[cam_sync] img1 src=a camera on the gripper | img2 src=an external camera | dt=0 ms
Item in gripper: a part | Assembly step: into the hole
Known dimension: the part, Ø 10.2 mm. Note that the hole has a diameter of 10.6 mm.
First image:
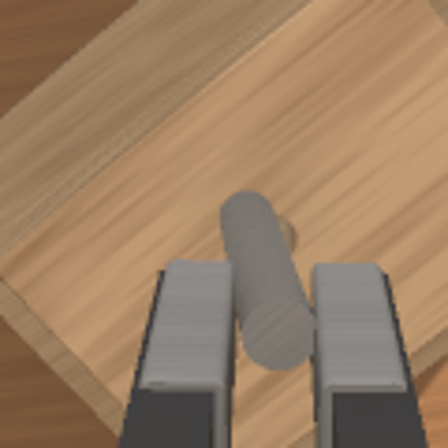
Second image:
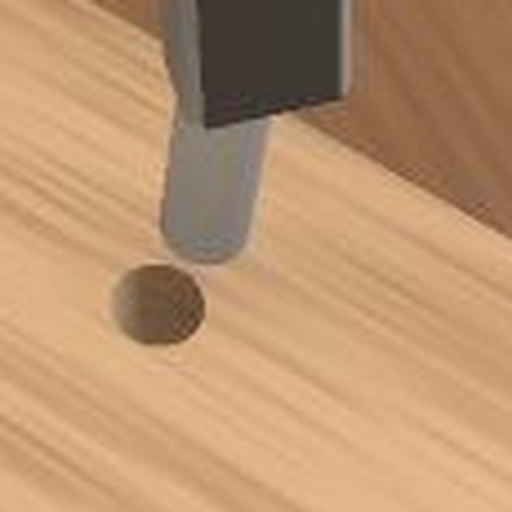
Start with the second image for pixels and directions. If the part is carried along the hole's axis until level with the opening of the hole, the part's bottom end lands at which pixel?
(203, 259)

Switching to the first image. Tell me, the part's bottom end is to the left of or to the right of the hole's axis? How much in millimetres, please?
4.1 mm left

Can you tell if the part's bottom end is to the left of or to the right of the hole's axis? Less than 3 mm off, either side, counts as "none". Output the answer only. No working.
Left

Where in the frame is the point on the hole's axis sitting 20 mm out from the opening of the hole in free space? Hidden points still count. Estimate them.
(272, 275)

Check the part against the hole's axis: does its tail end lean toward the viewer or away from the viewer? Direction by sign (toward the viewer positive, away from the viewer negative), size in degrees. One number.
+3

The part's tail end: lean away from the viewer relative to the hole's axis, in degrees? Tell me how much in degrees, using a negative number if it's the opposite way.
-3

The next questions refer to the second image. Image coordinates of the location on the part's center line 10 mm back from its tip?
(211, 179)

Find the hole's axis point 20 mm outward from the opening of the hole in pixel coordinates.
(156, 208)

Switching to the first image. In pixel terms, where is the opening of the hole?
(269, 239)

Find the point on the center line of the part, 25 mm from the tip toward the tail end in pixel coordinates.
(256, 253)

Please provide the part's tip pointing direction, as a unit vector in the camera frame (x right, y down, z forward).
[-0.22, -0.20, 0.95]

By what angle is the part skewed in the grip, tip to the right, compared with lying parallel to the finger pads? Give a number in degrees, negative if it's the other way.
-5

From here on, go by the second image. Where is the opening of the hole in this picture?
(157, 304)

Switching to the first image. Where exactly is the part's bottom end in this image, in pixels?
(246, 217)

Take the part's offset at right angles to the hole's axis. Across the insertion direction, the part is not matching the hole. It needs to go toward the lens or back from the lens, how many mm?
Back from the lens, 6.9 mm.

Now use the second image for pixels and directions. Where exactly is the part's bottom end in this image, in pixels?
(204, 225)

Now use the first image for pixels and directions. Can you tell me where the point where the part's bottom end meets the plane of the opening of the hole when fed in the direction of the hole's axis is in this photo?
(246, 206)

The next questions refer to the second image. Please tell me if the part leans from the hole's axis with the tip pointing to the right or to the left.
Left

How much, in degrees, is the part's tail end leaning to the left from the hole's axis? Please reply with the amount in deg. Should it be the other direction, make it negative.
-4
